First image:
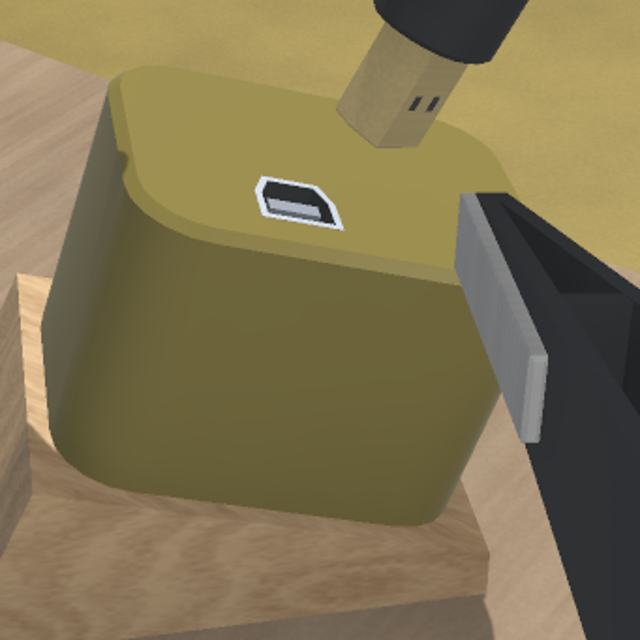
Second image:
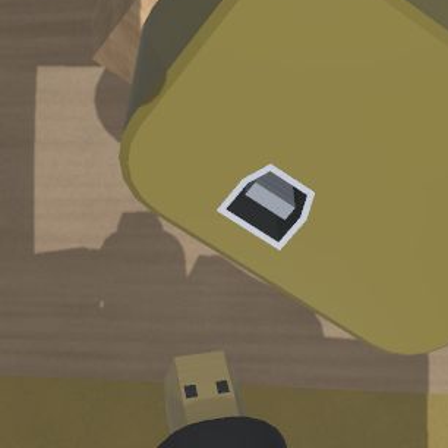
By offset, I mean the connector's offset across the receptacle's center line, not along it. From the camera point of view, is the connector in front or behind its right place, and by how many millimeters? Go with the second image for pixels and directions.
Behind, 11 mm
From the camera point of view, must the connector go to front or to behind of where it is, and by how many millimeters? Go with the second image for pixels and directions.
To front, 11 mm
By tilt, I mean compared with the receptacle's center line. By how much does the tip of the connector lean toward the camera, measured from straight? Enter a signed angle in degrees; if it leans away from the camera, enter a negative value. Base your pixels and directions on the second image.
5°
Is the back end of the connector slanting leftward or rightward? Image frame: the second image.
It slants rightward.
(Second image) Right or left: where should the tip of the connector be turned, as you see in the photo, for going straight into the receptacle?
right
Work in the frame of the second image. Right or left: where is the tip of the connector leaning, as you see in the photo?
left
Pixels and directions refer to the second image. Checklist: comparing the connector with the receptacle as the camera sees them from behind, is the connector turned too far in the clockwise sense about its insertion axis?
No
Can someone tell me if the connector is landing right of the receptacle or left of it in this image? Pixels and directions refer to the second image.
It's landing left of it.
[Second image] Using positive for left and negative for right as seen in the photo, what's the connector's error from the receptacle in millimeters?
+9 mm
